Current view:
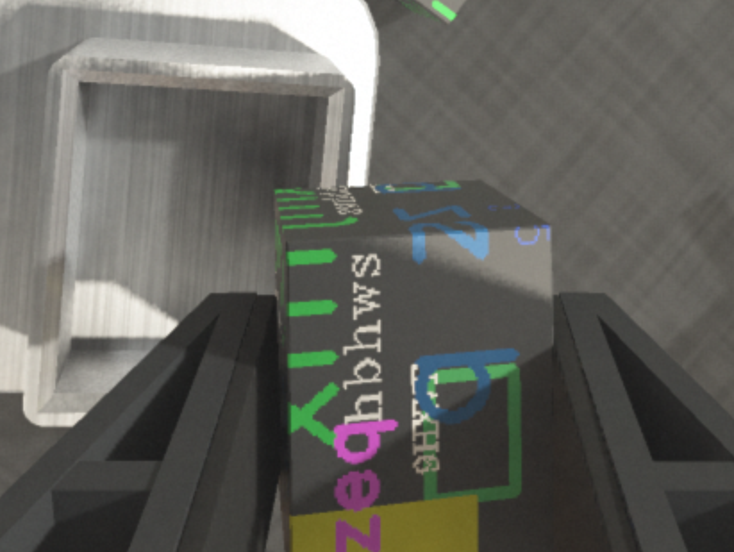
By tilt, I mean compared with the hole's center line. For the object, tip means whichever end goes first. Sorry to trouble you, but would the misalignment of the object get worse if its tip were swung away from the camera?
Yes

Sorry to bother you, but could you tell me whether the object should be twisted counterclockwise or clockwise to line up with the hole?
Clockwise

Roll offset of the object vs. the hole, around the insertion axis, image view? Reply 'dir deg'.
ccw 6

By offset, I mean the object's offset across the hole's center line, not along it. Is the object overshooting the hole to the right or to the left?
right

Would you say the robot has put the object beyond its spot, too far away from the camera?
Yes

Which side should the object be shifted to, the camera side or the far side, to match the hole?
The camera side, 7.8 mm.

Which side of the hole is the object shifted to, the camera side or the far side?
The far side, 7.8 mm.
